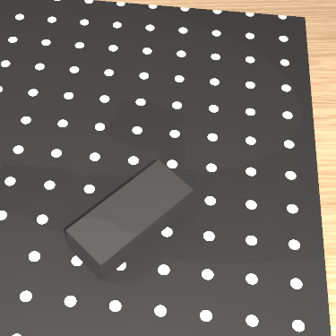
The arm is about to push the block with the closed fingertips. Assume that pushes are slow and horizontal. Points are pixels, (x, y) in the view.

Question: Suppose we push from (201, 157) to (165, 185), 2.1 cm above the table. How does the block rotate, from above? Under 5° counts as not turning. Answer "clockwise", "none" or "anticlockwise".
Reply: none
